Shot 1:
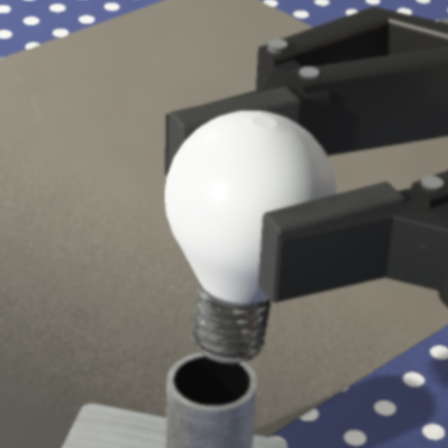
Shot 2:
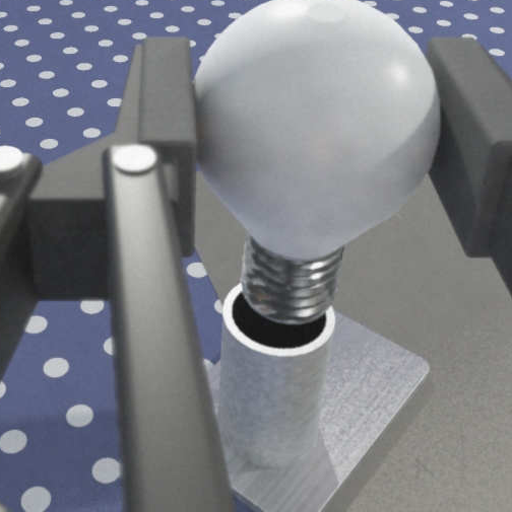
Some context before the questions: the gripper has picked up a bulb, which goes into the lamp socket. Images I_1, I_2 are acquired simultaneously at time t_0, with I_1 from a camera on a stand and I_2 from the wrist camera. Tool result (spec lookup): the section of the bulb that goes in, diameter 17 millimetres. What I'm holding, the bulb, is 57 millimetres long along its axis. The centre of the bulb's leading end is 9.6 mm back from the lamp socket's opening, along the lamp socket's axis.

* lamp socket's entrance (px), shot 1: [212, 380]
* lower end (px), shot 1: [226, 342]
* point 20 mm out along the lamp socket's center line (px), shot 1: [215, 311]
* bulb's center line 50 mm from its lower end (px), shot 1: [259, 150]
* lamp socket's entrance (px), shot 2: [278, 313]
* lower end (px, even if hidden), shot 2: [287, 288]
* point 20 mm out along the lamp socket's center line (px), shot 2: [287, 229]
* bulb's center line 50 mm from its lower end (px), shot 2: [320, 53]
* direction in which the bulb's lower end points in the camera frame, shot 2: [0.00, 0.79, 0.62]
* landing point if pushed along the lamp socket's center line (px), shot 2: [283, 327]
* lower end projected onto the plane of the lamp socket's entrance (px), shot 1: [225, 374]
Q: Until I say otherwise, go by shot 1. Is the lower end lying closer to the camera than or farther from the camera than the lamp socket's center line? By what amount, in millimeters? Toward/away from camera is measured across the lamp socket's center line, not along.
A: farther, 2 mm
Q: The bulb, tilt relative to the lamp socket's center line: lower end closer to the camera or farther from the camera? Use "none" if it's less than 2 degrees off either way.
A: closer
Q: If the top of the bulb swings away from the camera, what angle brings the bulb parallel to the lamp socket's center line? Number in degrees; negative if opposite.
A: -3.0
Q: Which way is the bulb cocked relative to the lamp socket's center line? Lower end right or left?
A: left
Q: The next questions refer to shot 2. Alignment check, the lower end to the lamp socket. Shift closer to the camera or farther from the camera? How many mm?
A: farther, 3 mm
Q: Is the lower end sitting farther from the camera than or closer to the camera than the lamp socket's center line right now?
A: closer
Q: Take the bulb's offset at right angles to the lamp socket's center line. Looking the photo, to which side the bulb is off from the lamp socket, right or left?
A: Right
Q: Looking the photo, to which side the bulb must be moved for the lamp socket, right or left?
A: Left
